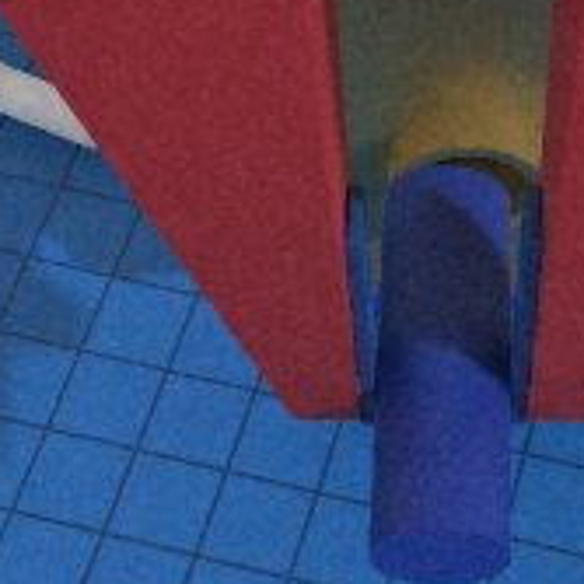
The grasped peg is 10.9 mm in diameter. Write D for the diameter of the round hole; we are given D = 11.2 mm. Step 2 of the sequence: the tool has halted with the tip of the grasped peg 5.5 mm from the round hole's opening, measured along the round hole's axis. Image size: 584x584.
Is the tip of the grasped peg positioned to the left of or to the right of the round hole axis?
Left
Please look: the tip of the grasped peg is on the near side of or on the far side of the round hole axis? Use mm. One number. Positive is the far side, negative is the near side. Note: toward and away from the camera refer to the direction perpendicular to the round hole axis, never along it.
-7
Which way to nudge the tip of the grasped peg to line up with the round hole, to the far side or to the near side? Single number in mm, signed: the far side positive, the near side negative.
7
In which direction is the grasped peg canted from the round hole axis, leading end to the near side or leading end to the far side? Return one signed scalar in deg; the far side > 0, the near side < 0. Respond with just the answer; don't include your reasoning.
0
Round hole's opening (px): (469, 198)
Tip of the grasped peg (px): (447, 203)
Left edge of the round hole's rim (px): (408, 197)
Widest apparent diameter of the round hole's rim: 122 px
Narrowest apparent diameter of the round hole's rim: 72 px
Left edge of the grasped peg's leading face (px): (383, 202)
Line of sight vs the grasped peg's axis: 54 degrees
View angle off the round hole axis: 54 degrees
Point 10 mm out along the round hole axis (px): (468, 291)
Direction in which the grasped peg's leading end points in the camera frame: [0.00, -0.88, 0.47]
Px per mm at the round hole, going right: 11.0
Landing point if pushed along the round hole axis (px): (448, 151)
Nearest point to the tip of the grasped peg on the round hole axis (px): (469, 248)
